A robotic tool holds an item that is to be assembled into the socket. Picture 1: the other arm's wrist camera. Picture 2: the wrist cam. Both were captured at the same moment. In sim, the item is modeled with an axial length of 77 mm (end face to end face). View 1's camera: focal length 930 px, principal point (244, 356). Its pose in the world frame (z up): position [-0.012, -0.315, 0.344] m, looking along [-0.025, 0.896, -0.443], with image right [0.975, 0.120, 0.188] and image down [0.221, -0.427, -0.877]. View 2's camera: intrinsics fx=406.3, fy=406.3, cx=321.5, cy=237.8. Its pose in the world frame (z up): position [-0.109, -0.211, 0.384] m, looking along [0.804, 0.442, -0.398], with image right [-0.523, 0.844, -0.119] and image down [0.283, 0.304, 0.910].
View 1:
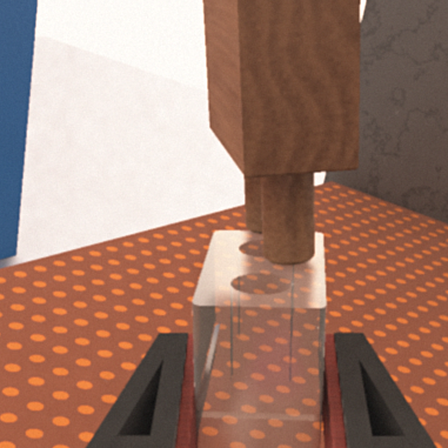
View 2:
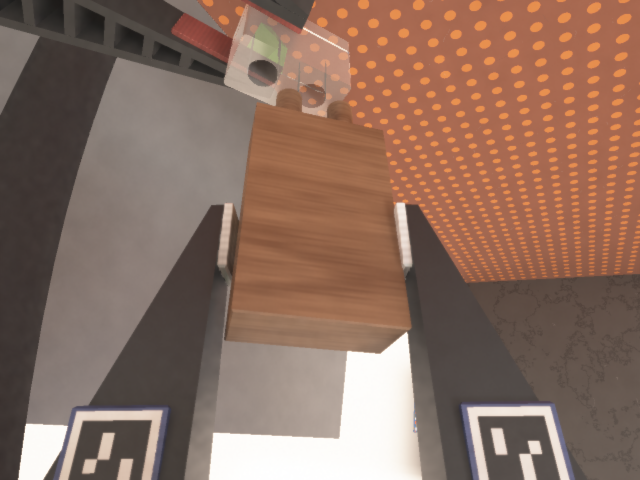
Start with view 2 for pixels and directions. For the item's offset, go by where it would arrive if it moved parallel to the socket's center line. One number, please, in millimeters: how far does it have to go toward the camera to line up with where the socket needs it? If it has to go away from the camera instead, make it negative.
+6.0 mm
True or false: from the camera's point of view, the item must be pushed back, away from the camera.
False
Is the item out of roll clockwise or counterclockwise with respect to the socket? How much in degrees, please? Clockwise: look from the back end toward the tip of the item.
13° counterclockwise
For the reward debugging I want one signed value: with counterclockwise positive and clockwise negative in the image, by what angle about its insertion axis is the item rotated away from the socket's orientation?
13°
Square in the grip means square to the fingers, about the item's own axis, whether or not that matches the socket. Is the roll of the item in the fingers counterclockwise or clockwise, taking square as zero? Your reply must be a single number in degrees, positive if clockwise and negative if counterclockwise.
+15
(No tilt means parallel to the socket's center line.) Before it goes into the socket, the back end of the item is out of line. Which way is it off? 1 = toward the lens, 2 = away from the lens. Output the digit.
1
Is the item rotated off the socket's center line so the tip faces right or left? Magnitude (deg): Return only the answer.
1° left
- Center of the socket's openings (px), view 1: (264, 264)
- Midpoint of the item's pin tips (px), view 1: (278, 242)
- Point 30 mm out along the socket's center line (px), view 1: (266, 63)
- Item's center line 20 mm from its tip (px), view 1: (275, 119)
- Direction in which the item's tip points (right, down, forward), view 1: [0.04, 0.91, 0.42]
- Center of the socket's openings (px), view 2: (287, 85)
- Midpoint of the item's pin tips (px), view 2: (314, 104)
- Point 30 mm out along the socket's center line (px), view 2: (281, 157)
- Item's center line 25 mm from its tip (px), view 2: (314, 159)
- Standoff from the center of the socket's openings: 0.4 mm
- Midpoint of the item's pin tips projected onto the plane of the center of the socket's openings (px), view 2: (314, 103)
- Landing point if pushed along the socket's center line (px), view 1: (278, 244)
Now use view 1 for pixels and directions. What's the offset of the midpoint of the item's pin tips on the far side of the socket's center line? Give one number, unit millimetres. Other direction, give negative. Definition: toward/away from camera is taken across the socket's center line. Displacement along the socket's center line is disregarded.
+10.3
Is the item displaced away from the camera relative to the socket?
Yes
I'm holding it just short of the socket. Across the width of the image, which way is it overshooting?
To the right.
